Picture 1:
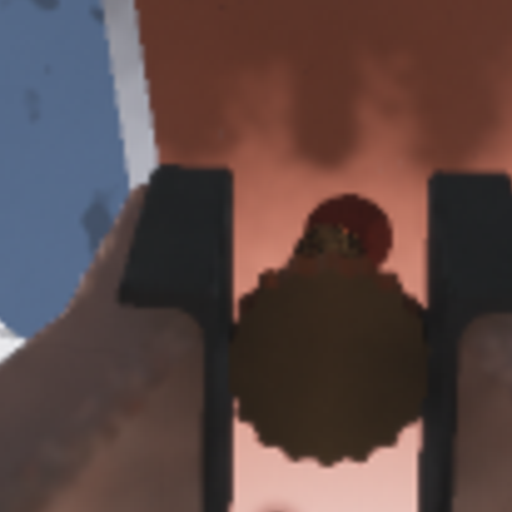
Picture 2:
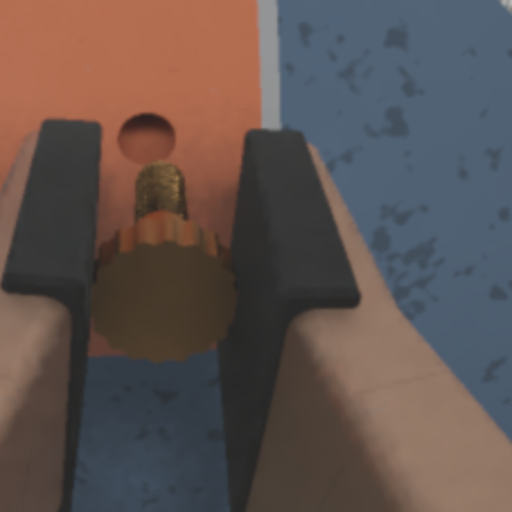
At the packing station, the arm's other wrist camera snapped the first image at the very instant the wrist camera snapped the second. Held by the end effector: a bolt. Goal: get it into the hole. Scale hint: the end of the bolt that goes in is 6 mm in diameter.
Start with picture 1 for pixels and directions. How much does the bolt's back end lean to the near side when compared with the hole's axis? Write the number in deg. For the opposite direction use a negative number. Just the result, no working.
0
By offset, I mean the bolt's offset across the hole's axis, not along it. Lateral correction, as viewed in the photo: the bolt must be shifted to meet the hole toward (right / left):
Right
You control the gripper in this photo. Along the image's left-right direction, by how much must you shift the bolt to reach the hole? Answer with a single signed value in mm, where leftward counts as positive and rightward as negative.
-1.6 mm
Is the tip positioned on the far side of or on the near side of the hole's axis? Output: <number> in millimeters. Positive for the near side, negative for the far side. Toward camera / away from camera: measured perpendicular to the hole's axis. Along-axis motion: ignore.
1.1
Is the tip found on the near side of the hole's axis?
yes
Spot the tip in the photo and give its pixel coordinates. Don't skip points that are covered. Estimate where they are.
(328, 259)
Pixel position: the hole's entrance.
(347, 237)
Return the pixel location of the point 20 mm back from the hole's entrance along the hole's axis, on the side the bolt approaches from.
(350, 317)
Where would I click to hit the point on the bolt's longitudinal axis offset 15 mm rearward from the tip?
(328, 323)
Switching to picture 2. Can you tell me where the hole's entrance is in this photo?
(146, 139)
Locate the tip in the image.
(160, 182)
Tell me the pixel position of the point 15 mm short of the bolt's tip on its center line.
(162, 250)
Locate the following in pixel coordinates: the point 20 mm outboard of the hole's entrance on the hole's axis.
(147, 220)
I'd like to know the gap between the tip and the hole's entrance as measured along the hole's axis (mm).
9.3
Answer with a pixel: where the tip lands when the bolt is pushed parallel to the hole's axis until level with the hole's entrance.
(159, 147)
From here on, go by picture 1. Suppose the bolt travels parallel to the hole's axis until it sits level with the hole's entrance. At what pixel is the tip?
(328, 225)
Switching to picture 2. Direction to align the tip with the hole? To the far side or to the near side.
near side
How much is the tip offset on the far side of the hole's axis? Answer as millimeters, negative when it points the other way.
1.2
